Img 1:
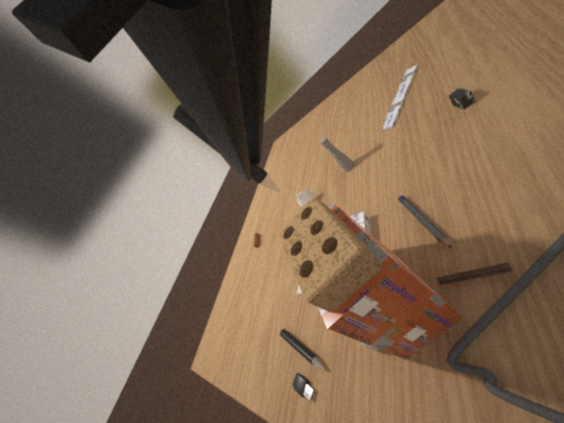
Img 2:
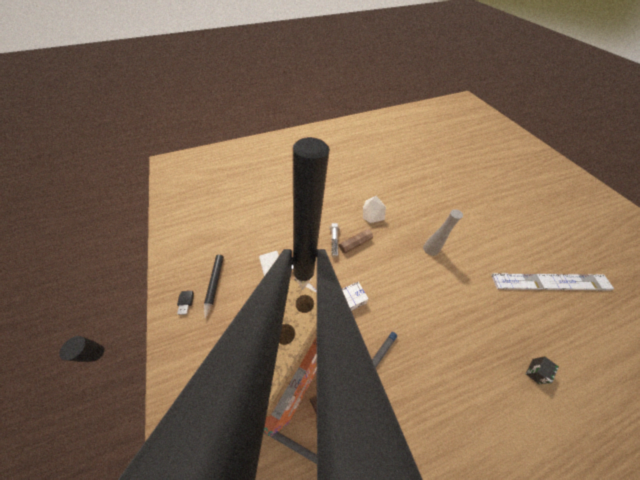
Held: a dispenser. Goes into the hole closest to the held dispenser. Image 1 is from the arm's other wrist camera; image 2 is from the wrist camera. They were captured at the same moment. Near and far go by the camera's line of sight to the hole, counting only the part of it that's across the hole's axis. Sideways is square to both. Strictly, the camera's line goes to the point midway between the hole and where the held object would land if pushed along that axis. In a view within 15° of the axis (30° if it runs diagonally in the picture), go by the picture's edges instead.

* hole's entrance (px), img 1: (306, 213)
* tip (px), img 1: (279, 191)
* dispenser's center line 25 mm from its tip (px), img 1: (256, 173)
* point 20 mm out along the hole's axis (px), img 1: (291, 202)
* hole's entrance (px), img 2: (304, 303)
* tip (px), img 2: (302, 288)
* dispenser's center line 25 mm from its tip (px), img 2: (304, 265)
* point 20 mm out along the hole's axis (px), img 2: (303, 293)
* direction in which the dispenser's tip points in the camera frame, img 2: [-0.07, 0.63, 0.77]
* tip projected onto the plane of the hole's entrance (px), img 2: (304, 307)
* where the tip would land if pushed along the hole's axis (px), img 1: (308, 213)
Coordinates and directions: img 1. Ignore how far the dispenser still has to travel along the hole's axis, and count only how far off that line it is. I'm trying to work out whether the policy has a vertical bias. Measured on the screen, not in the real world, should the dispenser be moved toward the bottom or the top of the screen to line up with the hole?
Bottom
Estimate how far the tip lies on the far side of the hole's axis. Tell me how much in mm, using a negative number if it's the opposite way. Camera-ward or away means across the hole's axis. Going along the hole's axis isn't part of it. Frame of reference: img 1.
-2.8
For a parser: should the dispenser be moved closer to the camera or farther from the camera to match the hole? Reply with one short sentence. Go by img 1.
It should be moved farther from the camera.
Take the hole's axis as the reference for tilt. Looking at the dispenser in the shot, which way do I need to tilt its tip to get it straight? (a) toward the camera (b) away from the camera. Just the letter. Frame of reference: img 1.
b
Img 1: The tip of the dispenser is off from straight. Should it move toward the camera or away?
away
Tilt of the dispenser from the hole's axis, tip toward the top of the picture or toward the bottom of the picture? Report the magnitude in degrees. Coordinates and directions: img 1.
2° down
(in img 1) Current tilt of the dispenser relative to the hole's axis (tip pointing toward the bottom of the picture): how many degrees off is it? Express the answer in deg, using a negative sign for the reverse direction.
2
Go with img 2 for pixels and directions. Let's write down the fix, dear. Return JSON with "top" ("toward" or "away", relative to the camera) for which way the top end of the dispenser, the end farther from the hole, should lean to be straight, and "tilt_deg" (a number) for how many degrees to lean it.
{"top": "toward", "tilt_deg": 5}
